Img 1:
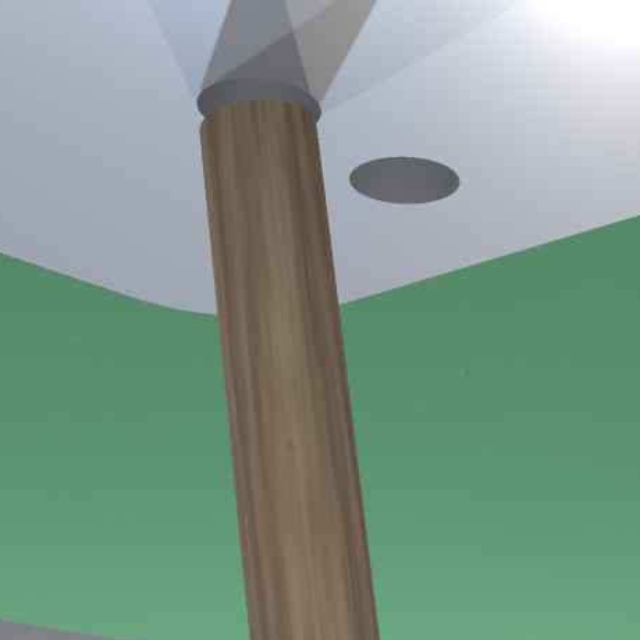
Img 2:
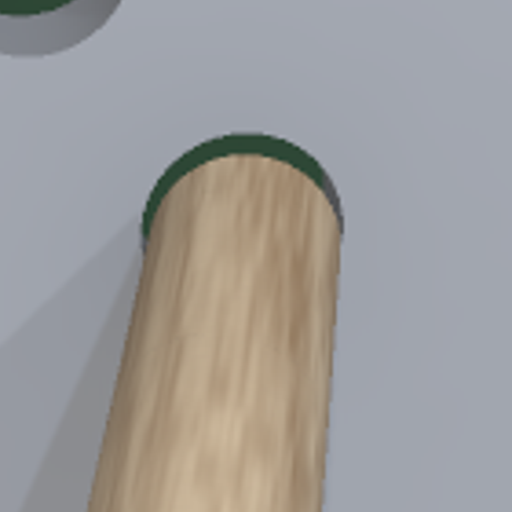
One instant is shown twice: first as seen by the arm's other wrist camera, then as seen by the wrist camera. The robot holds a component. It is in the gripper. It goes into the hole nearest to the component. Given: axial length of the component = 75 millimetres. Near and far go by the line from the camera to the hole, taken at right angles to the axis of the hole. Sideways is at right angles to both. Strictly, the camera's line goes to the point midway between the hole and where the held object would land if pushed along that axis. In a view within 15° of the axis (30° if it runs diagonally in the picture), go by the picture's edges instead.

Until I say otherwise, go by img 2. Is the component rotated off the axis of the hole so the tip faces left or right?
Right
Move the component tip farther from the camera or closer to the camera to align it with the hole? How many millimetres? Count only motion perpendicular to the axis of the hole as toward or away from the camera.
Closer, 0.2 mm
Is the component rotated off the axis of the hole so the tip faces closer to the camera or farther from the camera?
Farther
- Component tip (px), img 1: (258, 128)
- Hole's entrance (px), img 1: (259, 108)
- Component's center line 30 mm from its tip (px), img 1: (299, 503)
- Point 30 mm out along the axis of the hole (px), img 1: (239, 483)
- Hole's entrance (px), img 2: (241, 231)
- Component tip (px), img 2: (244, 247)
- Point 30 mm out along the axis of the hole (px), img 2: (317, 462)
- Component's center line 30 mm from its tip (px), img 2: (210, 474)
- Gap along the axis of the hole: 1.8 mm
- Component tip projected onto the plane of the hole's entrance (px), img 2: (240, 235)
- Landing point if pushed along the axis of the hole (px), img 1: (259, 107)
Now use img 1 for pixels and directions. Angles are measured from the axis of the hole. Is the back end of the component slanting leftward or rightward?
It slants rightward.
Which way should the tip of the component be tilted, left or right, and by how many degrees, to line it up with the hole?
Right, 8.4 degrees
